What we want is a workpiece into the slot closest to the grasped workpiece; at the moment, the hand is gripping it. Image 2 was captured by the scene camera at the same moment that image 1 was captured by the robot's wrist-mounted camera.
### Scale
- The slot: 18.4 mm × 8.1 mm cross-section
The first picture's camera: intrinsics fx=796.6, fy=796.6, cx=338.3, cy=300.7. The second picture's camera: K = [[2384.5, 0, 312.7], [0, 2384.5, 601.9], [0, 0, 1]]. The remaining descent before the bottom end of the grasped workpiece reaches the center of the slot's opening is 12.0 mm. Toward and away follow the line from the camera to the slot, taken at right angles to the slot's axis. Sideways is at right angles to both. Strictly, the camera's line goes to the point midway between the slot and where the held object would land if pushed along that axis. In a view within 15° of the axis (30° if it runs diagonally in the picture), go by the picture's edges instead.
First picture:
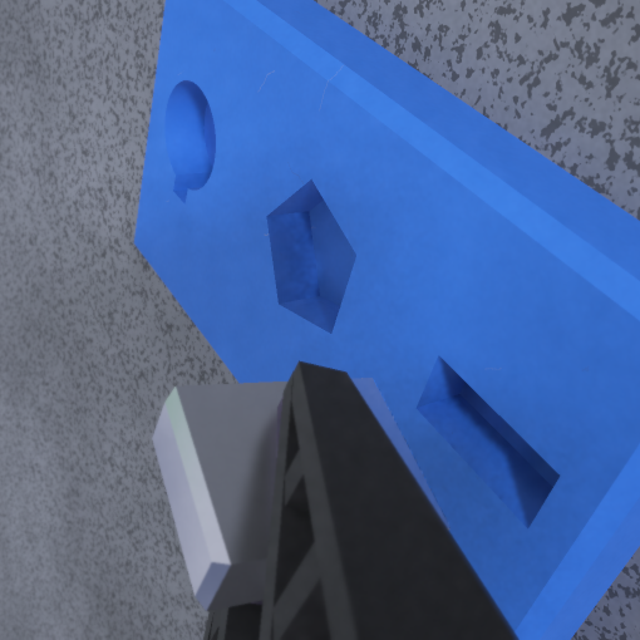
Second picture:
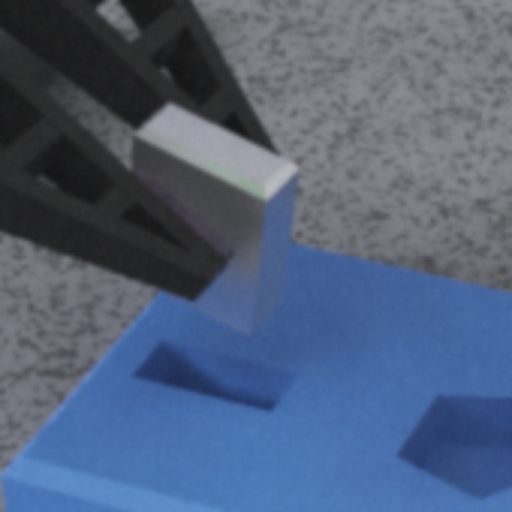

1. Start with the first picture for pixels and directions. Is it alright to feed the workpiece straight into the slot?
Not yet. Swing the workpiece's tail end 12° toward the bottom of the picture, pivoting on its leading end. Turn it 7° anticlockwise, as seen from its tail end. Move the workpiece 0.9 mm further from the camera. Then push it straight in.
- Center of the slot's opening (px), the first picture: (481, 438)
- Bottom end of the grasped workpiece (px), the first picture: (401, 468)
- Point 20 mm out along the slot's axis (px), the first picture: (330, 497)
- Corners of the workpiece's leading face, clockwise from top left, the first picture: (380, 390), (449, 523), (425, 553), (361, 422)
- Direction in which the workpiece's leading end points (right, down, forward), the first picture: [0.86, 0.01, 0.51]
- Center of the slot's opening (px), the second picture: (216, 374)
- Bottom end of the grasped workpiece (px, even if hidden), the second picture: (202, 294)
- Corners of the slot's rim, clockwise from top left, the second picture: (162, 339), (300, 373), (271, 411), (131, 376)
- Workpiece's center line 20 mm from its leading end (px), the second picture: (215, 158)
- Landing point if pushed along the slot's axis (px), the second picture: (209, 378)
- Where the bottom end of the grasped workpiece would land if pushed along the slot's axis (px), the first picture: (487, 435)
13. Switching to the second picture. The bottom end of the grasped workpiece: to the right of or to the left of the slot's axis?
Left
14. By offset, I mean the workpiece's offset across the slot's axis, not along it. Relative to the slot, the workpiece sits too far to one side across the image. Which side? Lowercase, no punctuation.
left
